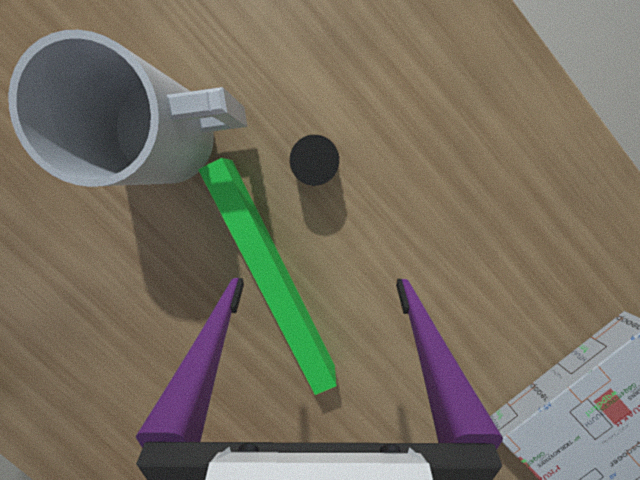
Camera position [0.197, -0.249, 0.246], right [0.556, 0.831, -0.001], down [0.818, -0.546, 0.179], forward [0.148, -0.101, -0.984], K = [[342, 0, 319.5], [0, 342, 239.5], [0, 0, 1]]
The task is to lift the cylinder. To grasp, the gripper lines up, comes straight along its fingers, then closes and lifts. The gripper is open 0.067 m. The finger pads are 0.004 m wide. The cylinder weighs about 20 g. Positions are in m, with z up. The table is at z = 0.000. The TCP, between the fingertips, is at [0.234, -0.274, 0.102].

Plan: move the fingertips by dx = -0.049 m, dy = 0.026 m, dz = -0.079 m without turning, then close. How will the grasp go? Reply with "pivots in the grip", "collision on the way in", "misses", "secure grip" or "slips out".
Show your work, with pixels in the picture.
Open fingertips: [258, 160] and [363, 161]
Their height above the table: 0.023 m
Way in: clear.
The fingers overlap it by 0.010 m from their tips.
Width at the pads: 0.030 m
Once gripped, the pads press on it head-on.
Weight: about 20 g
Center of mass: [314, 161]
The pads can hold that.
Answer: secure grip
